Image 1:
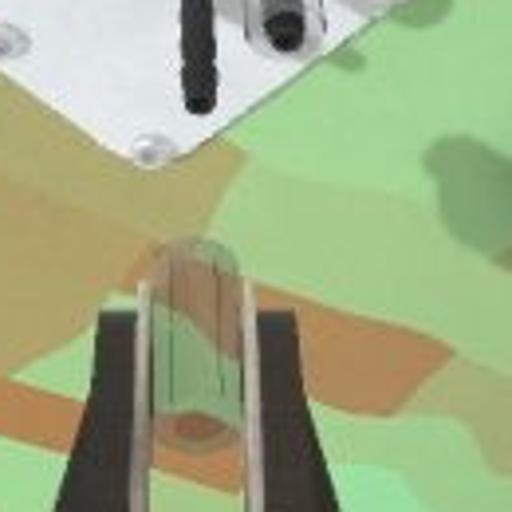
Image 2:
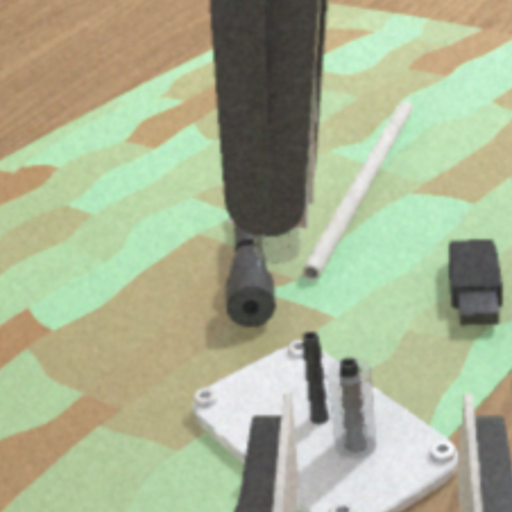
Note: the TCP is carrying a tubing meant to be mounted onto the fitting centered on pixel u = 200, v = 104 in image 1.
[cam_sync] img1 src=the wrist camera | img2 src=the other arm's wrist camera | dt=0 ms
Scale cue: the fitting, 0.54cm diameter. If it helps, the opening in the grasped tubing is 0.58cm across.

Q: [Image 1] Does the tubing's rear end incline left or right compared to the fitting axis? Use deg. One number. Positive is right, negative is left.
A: 0.0

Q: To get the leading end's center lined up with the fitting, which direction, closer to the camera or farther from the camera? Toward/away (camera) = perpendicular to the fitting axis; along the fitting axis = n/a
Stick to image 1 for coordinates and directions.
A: Closer

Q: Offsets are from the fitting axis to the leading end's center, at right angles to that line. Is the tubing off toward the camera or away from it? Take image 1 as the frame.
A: away

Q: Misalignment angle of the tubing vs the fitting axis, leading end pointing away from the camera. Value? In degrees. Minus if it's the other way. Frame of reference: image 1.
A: 0.0

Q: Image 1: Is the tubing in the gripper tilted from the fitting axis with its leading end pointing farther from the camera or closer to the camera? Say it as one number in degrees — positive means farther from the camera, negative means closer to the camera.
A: 0.0
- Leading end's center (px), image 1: [193, 265]
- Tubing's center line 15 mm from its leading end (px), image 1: [196, 358]
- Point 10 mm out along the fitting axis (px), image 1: [202, 154]
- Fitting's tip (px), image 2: [310, 335]
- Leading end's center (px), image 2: [278, 252]
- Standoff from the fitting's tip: 24.3 mm
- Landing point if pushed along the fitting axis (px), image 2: [288, 332]
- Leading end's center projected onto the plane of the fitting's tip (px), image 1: [190, 136]
